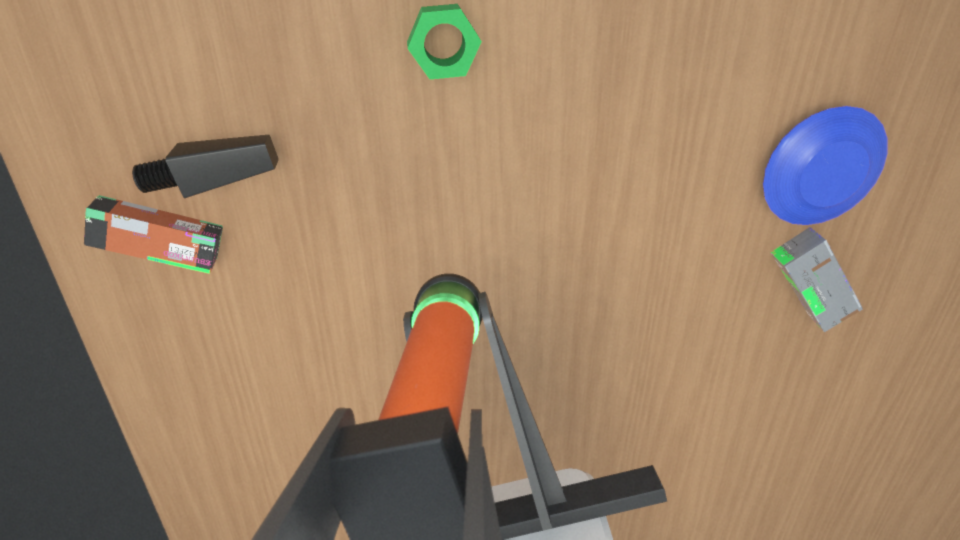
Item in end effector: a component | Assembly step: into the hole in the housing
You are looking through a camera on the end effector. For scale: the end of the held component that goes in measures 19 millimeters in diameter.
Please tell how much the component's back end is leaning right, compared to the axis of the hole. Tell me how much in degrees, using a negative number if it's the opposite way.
-1
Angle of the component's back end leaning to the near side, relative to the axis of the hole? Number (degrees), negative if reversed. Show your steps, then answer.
Tip at (444,327)
50 mm back along its center line: (418,425)
If it were straight, that would be at (431,392)
The difference has a component of 36.1 px to the far side
At about 3.96 px/mm, that's 36.1 / 3.96 = 9.1 mm
Its back end leans asin(9.1 / 50) = 10° that way, so its tip points to the near side
Answer: -10
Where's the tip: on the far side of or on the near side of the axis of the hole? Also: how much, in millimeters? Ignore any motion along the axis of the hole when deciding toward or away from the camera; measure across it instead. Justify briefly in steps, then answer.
Tip at (444,327), hole at (445,325)
Gap along the axis ≈ 10.0 mm
Pushed straight in, it lands at (446,318)
Its miss has a component of 7.8 px to the near side
Scale that way ≈ 2.93 px/mm
Offset = 7.8 / 2.93 = 2.7 mm
Answer: Near side, 2.7 mm
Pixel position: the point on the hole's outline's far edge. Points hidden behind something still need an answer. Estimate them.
(439,353)
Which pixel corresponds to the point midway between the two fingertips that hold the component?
(413,434)
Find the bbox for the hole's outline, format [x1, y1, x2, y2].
[415, 297, 474, 353]
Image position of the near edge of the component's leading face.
(449,303)
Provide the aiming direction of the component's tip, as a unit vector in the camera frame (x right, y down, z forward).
[0.07, -0.38, 0.92]
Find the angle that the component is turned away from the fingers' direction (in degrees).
10°
